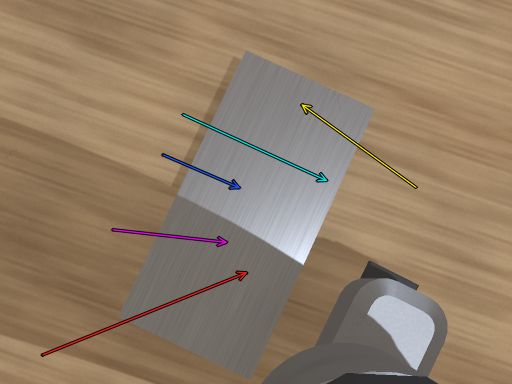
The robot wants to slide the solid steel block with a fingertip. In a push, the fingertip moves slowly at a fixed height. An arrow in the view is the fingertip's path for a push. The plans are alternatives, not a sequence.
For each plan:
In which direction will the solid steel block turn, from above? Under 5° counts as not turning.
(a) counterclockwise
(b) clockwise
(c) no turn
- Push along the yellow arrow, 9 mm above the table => a
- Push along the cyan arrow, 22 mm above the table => b
